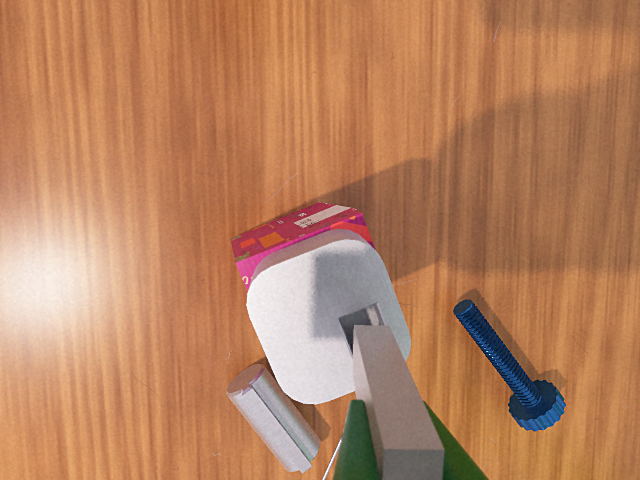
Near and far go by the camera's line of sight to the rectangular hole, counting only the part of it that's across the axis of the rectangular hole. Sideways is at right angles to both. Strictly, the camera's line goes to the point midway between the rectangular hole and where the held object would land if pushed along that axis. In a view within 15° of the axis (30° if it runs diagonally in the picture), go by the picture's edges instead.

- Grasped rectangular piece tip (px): [370, 350]
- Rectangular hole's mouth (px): [367, 337]
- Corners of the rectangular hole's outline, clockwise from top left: [338, 319], [376, 304], [396, 355], [358, 369]
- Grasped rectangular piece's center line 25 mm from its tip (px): [382, 391]
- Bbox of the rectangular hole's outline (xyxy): [338, 304, 396, 369]
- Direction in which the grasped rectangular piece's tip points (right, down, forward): [-0.02, -0.18, 0.98]
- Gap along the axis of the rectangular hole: 7.1 mm
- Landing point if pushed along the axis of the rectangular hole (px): [366, 341]
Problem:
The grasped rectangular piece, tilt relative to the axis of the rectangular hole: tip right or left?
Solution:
Right
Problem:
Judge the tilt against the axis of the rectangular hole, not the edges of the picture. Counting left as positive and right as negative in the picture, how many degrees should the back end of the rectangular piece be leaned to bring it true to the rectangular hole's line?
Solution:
-3°
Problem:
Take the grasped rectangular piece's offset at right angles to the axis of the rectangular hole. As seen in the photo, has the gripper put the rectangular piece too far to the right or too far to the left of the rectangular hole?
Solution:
It has put it too far to the left.
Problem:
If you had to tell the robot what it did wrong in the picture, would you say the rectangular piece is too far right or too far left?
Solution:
I'd say it's too far left.
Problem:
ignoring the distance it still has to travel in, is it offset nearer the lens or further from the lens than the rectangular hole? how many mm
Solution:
further from the lens, 1.1 mm
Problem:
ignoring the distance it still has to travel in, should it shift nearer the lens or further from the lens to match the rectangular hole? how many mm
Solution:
nearer the lens, 1.1 mm
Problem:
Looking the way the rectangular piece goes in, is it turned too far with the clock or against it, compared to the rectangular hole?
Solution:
With it
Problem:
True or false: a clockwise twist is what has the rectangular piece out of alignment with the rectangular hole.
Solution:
True
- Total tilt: 3°
